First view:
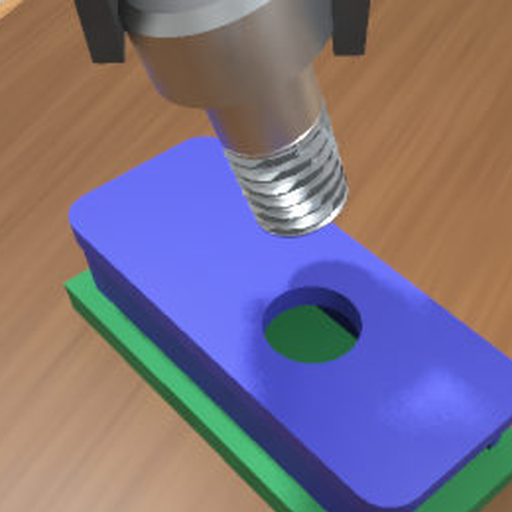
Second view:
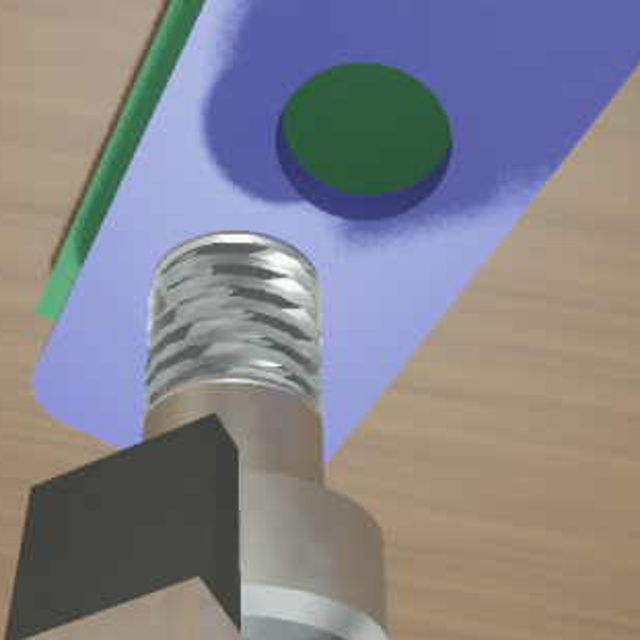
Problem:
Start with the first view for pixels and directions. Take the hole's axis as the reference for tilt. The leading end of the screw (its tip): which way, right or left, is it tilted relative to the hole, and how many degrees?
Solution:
Right, 16°
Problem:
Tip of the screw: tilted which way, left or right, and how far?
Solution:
16° to the right
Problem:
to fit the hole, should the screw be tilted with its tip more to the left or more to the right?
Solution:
left
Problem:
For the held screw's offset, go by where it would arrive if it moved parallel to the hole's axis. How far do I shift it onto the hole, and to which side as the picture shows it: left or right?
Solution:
2.3 mm to the right
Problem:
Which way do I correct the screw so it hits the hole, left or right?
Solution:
right
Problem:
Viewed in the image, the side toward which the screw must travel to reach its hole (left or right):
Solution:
Right
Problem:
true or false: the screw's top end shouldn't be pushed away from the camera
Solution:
false
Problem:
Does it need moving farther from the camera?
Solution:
No.
